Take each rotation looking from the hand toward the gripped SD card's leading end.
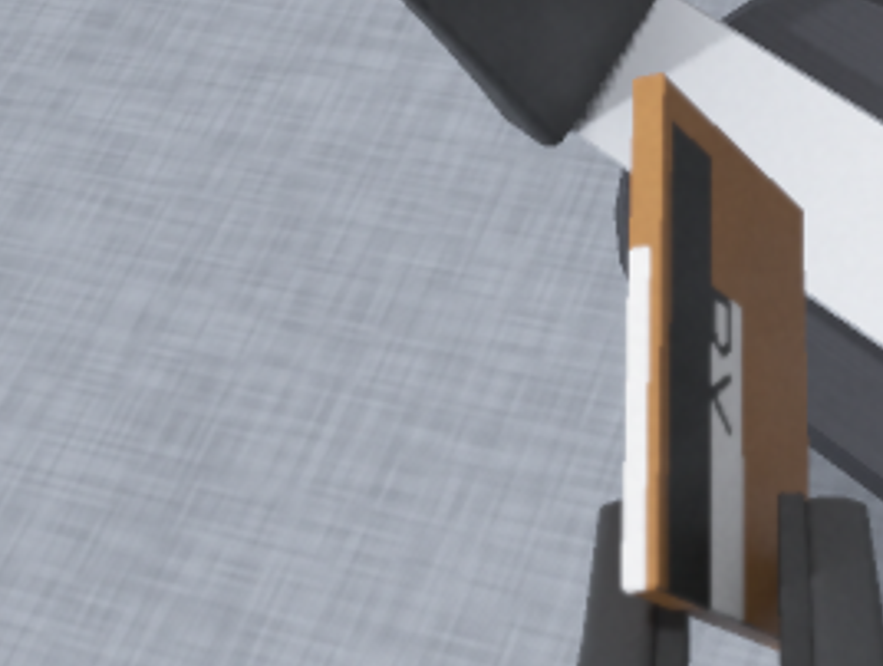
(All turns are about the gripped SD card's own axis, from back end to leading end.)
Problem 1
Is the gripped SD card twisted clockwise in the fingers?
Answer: no
